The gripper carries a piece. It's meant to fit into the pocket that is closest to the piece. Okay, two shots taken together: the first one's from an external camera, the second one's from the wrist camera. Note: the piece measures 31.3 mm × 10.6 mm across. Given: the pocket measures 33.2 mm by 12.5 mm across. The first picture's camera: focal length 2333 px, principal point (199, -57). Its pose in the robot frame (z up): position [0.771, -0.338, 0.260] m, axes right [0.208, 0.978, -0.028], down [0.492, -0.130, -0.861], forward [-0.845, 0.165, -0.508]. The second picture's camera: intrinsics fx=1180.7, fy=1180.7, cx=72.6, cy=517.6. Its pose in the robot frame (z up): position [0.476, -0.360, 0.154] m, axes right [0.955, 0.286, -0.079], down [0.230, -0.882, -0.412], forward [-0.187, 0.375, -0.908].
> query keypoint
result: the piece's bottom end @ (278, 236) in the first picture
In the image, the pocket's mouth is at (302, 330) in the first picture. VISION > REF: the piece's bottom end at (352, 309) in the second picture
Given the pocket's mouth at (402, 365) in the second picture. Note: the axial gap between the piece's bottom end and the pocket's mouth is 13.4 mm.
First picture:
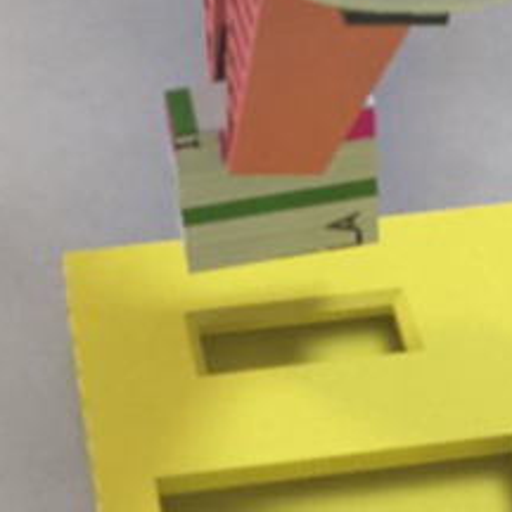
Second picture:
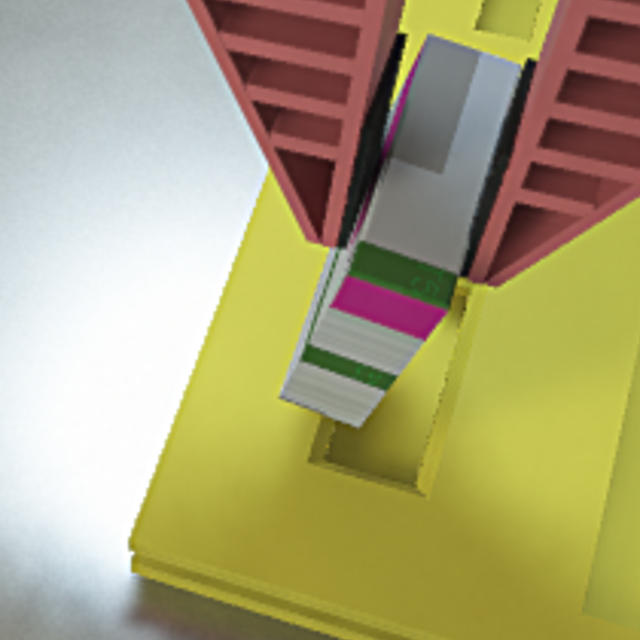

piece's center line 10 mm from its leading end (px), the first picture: (275, 194)
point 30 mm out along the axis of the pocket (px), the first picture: (301, 182)
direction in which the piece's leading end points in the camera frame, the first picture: [0.07, 0.76, 0.65]
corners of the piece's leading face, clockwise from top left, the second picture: (349, 201), (419, 225), (355, 424), (282, 398)
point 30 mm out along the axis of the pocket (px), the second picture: (447, 227)
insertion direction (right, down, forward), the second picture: [0.08, 0.41, 0.91]
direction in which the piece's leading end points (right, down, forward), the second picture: [-0.05, 0.30, 0.95]
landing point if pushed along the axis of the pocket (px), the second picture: (339, 364)
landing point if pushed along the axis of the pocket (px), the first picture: (279, 301)
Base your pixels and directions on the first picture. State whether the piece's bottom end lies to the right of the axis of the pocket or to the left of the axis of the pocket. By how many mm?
left, 3.8 mm
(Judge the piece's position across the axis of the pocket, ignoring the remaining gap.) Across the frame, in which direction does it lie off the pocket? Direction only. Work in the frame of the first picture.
left
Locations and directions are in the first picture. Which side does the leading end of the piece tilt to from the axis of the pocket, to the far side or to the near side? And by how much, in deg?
far side, 10 degrees
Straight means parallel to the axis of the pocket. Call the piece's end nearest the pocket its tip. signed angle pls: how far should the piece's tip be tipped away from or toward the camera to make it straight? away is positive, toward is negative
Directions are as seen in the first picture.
-10°
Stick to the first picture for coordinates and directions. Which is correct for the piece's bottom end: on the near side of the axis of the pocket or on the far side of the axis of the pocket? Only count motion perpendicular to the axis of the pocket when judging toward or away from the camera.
far side
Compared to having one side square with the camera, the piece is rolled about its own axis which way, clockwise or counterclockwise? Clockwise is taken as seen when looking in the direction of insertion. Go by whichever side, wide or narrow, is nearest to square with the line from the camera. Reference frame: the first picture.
counterclockwise
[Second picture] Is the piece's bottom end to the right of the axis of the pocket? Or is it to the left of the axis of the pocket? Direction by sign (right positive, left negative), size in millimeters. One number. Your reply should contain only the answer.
-8.2
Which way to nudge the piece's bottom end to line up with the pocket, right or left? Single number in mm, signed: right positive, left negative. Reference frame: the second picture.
8.2
